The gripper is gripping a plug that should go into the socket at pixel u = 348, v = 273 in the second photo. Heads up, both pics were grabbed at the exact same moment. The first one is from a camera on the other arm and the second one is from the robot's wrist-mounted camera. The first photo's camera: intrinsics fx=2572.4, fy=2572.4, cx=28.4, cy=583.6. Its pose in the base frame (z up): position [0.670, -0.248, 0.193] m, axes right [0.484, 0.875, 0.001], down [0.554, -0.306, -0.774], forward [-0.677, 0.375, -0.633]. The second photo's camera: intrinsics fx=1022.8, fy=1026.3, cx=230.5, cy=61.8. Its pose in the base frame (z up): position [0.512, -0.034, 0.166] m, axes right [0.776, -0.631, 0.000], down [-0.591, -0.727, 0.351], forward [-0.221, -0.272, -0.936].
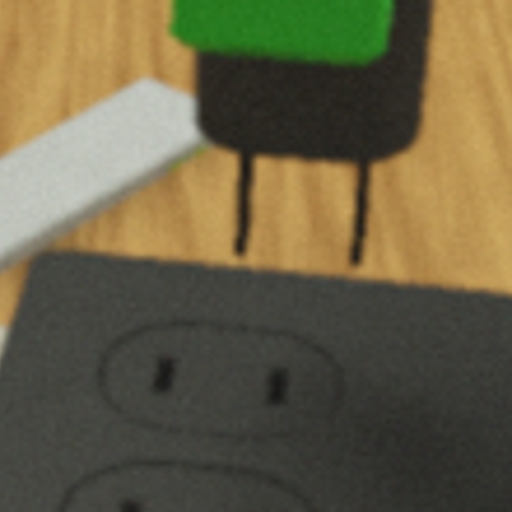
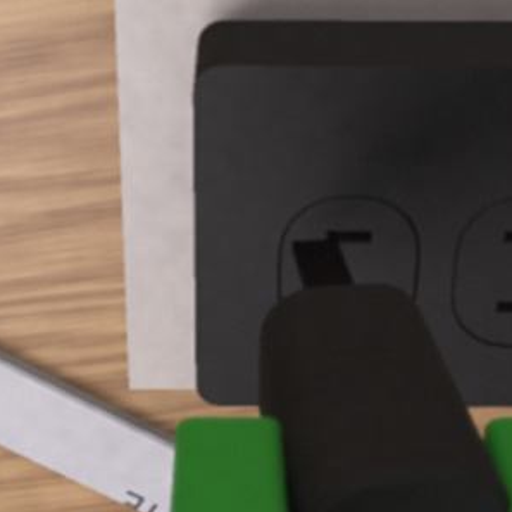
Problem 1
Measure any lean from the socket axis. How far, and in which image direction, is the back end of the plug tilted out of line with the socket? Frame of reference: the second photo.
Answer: 6° to the right

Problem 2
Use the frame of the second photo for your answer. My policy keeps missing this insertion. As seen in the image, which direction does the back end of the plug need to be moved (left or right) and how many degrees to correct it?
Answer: Left, 6 degrees

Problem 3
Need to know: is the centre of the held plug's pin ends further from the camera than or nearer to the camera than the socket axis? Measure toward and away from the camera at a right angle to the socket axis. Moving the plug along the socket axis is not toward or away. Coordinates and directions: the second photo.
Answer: Nearer

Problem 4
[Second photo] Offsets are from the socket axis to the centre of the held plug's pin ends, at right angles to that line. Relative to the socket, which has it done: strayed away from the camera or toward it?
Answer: toward

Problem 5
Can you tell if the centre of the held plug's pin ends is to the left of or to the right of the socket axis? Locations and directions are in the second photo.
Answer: Left

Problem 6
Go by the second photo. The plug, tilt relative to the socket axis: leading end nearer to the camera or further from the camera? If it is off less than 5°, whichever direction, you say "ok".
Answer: ok
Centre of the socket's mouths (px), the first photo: [220, 379]
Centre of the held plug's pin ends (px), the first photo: [300, 247]
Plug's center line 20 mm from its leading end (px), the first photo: [309, 95]
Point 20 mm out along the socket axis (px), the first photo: [229, 226]
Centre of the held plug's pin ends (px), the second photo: [312, 282]
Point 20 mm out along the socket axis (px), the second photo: [363, 352]
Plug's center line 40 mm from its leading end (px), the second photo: [381, 493]
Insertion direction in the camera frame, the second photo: [0.00, -0.35, 0.94]
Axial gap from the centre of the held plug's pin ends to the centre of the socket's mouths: 14.0 mm
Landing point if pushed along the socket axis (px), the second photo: [305, 232]
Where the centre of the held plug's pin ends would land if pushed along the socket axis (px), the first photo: [291, 351]

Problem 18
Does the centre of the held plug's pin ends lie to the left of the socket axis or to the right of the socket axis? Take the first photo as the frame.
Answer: Right

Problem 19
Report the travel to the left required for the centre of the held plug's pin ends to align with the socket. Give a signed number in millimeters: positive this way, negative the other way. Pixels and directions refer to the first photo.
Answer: 7.8
